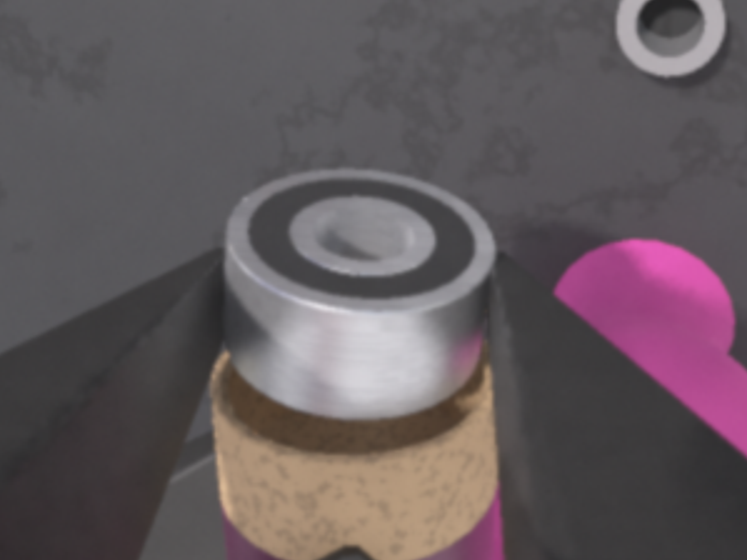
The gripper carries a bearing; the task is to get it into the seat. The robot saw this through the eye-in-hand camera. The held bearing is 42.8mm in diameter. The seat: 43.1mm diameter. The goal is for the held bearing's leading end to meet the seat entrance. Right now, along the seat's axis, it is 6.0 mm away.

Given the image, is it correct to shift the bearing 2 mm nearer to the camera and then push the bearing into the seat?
No. Tilt the bearing's rear end 6 degrees to the left and 6 degrees further from the camera, pivoting on its leading end. Then make that move, and push it straight in.
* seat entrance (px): (357, 370)
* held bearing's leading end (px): (353, 332)
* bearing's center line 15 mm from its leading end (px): (360, 257)
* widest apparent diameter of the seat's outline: 257 px
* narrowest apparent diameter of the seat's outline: 143 px
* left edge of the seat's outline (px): (227, 376)
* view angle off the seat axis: 57 degrees
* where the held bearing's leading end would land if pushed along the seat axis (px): (354, 362)
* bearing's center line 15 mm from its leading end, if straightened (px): (351, 252)
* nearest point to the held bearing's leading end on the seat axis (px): (356, 339)
